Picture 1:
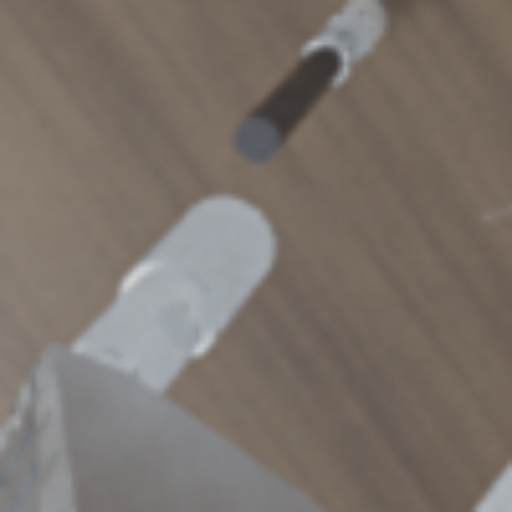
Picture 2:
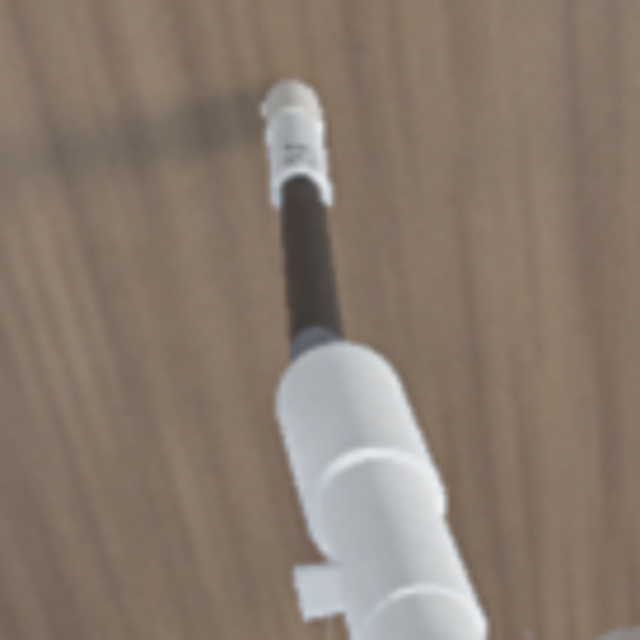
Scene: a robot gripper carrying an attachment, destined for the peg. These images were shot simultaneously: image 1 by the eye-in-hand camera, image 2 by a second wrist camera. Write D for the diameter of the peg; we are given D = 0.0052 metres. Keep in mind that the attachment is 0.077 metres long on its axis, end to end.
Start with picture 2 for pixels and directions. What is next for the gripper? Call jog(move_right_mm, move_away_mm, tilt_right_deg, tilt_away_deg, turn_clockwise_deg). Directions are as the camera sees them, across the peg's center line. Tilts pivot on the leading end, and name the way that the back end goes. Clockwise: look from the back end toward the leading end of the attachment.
jog(-1.3, 5.3, -6, 1, 0)
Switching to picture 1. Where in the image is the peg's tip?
(256, 140)
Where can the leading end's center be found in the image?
(228, 241)
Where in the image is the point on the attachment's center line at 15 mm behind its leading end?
(177, 300)
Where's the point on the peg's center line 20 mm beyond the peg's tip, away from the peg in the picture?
(209, 192)
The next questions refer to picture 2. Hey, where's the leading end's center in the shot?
(339, 401)
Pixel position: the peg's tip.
(318, 354)
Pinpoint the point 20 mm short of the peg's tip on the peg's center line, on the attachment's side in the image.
(330, 464)
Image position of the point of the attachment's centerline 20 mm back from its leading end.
(382, 529)
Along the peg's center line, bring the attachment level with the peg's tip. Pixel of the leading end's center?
(326, 297)
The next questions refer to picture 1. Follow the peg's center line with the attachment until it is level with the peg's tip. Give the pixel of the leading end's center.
(272, 186)
